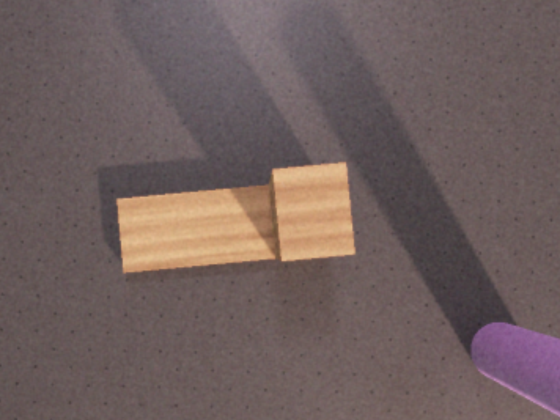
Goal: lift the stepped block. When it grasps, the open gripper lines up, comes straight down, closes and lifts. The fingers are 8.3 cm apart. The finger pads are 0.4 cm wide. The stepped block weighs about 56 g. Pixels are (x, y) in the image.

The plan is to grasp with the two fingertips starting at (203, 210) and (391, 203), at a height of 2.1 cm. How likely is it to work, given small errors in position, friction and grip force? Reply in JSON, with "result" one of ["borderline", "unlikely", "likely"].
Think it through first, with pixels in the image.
Way in: clear.
The fingers overlap it by 5.2 cm from their tips.
Width at the pads: 2.6 cm
Once gripped, the pads press on it head-on.
Weight: about 56 g
Center of mass: (272, 220), 1.5 cm horizontally from the middle of where it's gripped
The pads can hold that.
Answer: {"result": "likely"}
